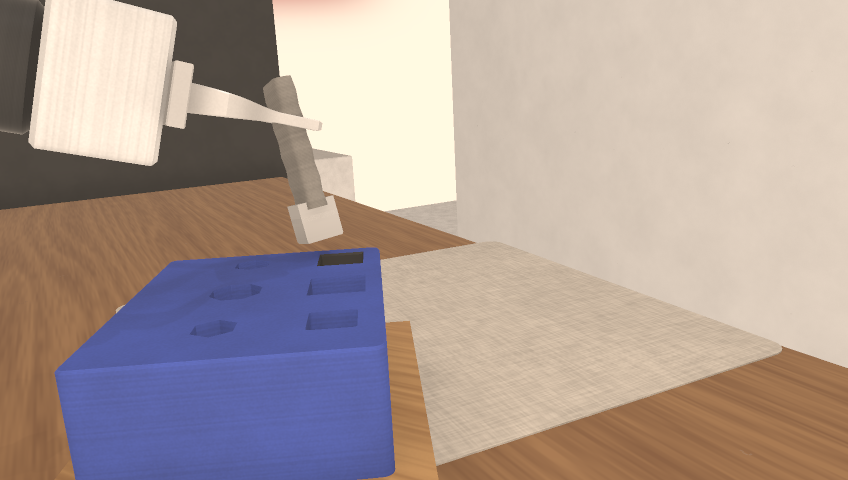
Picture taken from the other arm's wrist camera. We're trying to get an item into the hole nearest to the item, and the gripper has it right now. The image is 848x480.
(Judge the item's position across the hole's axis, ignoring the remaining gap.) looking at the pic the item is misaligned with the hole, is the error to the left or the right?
to the left

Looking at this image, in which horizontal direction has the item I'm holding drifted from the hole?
To the left.

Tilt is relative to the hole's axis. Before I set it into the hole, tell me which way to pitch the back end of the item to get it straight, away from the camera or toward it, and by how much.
Toward the camera by 8°

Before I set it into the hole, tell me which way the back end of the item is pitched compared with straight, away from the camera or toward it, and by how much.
Away from the camera by 8°

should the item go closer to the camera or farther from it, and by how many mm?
closer to the camera, 8.7 mm

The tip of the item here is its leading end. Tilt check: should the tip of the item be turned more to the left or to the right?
left
